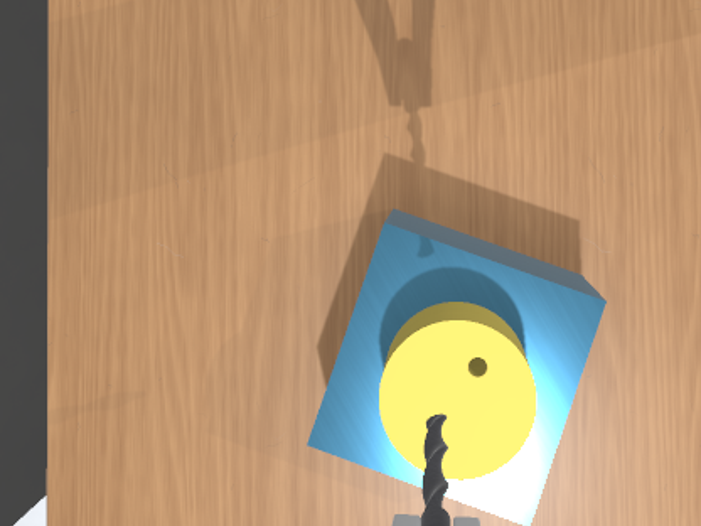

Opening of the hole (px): [477, 367]
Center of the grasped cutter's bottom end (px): [436, 420]
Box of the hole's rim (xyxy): [468, 357, 487, 376]
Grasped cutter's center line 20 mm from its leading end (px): [436, 456]
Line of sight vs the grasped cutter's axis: 26 degrees
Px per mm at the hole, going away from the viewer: 2.7
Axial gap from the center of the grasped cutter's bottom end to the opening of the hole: 36.3 mm
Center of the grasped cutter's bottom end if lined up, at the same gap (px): [484, 418]
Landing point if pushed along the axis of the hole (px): [437, 369]
